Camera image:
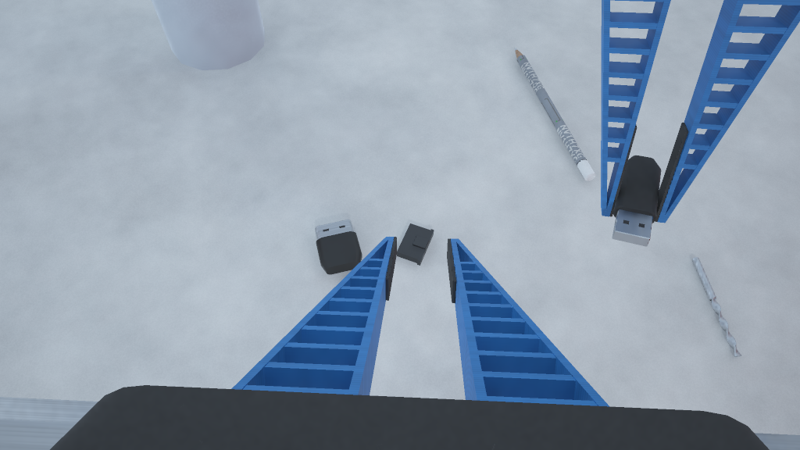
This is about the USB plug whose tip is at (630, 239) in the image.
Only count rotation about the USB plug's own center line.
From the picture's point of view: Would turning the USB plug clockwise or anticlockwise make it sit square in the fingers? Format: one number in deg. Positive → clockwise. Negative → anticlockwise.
1
